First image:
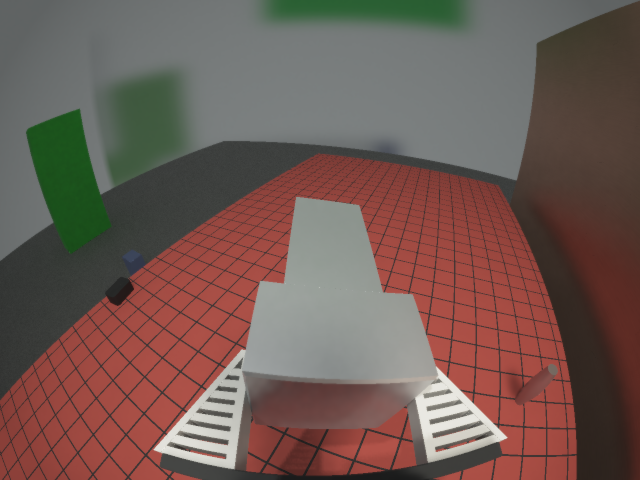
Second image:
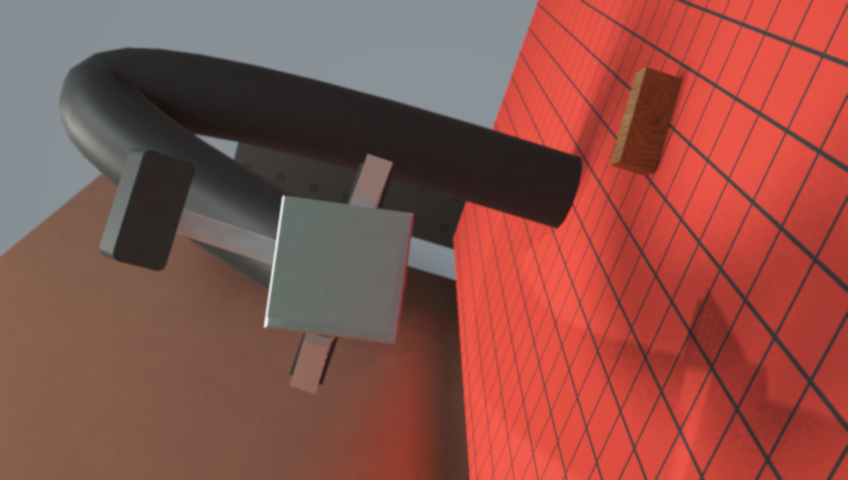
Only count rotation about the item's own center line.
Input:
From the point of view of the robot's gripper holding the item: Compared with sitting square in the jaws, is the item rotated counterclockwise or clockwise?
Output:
clockwise

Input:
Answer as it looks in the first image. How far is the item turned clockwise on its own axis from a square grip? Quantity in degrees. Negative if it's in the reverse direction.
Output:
11

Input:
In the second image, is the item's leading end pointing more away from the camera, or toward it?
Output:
toward

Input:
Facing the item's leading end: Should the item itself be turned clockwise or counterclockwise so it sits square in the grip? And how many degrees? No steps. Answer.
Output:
clockwise, 11°

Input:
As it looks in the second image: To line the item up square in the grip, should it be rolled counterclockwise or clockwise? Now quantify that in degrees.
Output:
clockwise, 11°
